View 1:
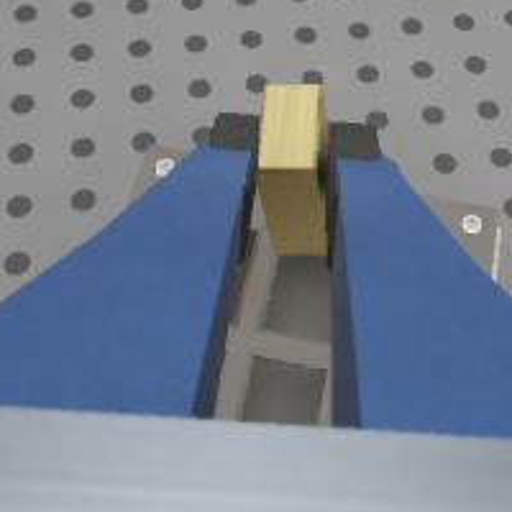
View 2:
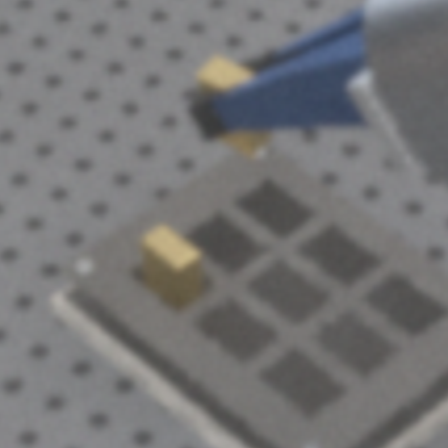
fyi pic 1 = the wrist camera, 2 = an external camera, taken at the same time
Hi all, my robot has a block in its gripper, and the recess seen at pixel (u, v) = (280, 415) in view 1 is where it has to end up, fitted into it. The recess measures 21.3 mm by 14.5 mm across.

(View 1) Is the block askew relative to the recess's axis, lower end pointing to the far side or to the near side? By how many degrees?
1° to the near side

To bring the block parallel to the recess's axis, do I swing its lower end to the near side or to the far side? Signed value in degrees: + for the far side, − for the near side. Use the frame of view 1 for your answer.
1

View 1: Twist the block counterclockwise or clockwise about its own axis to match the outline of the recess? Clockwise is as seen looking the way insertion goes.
clockwise

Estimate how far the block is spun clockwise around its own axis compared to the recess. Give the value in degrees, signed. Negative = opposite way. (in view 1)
-8

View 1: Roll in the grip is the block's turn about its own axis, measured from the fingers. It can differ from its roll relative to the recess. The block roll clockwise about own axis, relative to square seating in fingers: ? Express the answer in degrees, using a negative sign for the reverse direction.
0

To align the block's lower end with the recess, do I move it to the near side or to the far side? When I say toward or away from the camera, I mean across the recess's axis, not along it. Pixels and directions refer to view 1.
near side

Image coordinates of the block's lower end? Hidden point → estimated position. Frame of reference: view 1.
(304, 213)

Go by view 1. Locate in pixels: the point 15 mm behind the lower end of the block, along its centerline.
(295, 162)

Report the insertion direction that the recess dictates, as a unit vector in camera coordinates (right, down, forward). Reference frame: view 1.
[-0.08, 0.61, 0.79]

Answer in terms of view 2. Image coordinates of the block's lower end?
(241, 138)

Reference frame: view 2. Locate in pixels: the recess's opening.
(288, 290)

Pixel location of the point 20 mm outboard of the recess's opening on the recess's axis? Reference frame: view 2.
(286, 241)

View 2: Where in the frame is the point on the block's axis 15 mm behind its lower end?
(233, 100)

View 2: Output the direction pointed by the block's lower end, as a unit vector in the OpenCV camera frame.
[0.10, 0.60, 0.79]

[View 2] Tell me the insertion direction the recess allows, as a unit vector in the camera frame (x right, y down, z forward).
[0.01, 0.67, 0.74]

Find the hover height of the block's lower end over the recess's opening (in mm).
49

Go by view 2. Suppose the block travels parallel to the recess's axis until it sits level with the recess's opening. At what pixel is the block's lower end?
(248, 261)

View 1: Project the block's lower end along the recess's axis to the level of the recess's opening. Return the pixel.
(296, 333)
